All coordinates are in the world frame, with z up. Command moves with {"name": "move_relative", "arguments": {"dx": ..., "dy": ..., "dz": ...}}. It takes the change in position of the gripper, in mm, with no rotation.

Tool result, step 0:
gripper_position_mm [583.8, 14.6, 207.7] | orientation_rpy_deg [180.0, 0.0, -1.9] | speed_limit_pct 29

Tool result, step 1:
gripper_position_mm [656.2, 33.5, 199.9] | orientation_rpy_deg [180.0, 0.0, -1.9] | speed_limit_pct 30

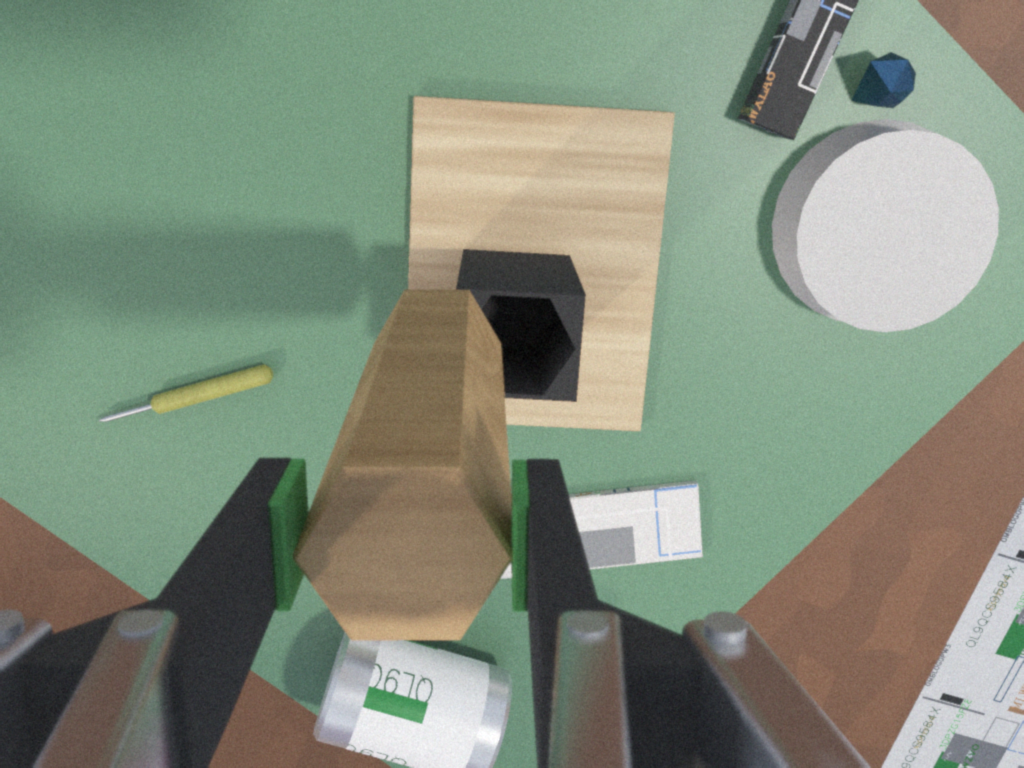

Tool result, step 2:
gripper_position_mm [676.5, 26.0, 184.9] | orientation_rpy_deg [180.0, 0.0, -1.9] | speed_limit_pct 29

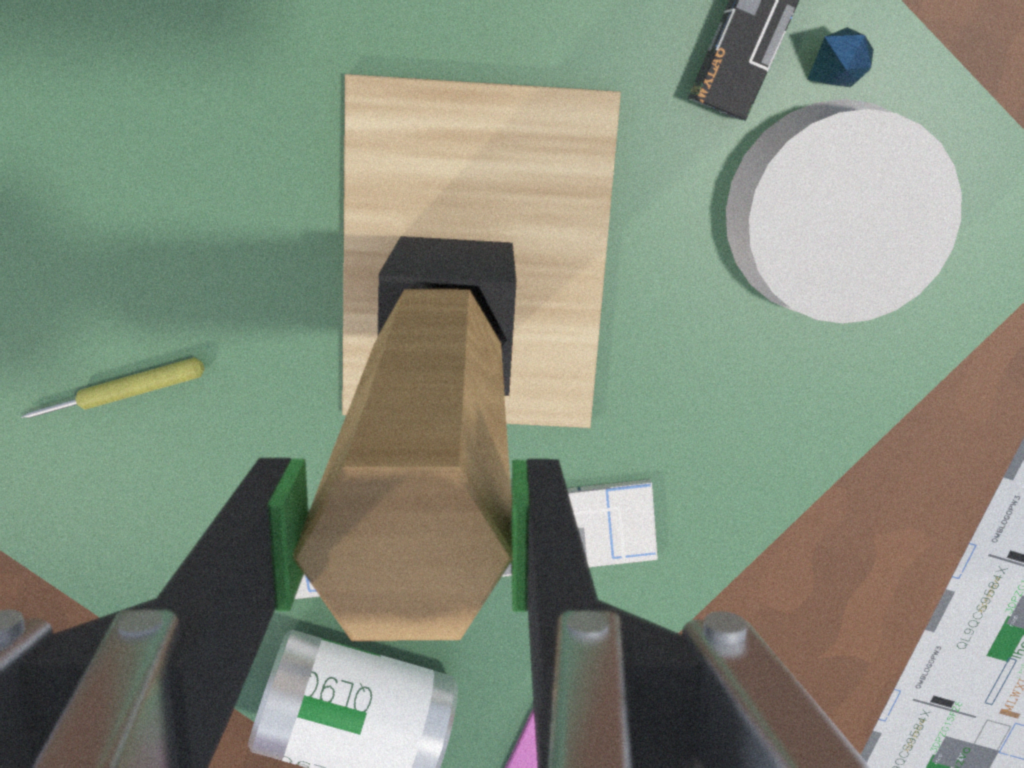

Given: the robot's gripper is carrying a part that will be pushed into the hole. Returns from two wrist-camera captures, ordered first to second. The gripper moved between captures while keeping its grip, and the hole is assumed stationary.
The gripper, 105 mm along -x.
{"name": "move_relative", "arguments": {"dx": -105.0, "dy": 0.0, "dz": 0.0}}
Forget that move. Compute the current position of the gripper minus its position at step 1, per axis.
[20.3, -7.5, -15.0]
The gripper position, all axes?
[676.5, 26.0, 184.9]
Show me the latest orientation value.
[180.0, 0.0, -1.9]
